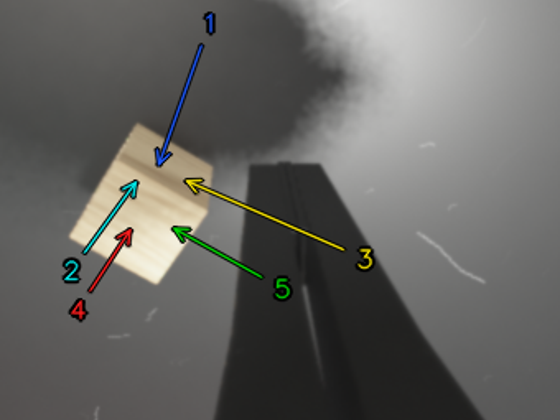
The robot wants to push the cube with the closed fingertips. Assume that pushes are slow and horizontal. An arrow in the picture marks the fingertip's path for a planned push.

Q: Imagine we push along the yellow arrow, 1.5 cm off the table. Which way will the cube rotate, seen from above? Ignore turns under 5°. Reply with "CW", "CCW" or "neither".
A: CCW
